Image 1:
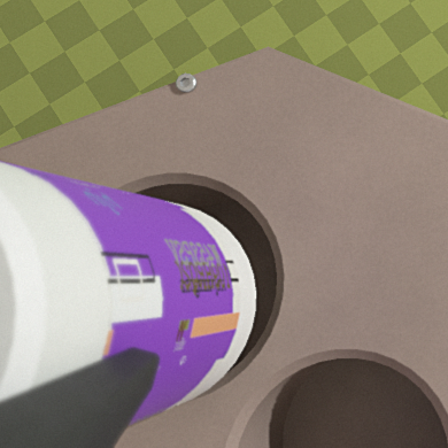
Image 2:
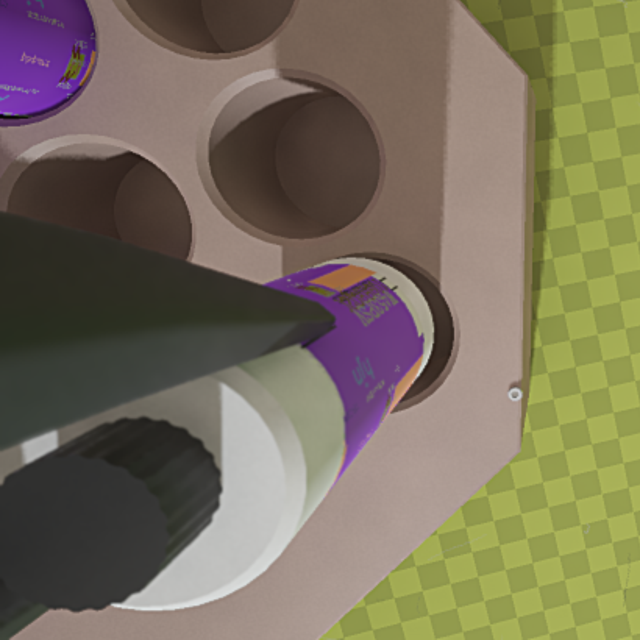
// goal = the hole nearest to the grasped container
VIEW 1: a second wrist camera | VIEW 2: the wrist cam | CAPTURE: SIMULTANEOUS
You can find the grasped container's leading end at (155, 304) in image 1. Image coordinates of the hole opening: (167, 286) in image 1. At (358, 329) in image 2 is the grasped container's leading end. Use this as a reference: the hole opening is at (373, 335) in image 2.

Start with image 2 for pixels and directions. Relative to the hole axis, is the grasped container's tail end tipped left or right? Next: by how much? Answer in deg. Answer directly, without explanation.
1.1° left
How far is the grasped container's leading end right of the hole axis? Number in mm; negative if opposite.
-2.9
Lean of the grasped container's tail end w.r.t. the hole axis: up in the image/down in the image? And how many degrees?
0.5° down
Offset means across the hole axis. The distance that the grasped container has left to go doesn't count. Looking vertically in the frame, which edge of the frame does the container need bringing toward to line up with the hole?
The bottom edge
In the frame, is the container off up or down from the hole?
up
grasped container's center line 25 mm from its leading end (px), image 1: (101, 308)
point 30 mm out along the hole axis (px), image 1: (102, 285)
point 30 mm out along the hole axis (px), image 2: (336, 366)
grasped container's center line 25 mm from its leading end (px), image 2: (323, 355)
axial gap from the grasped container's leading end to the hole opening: 3.3 mm
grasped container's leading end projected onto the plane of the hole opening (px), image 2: (362, 326)
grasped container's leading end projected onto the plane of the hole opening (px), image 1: (161, 304)
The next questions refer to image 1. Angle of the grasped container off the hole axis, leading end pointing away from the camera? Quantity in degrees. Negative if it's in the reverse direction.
0.9
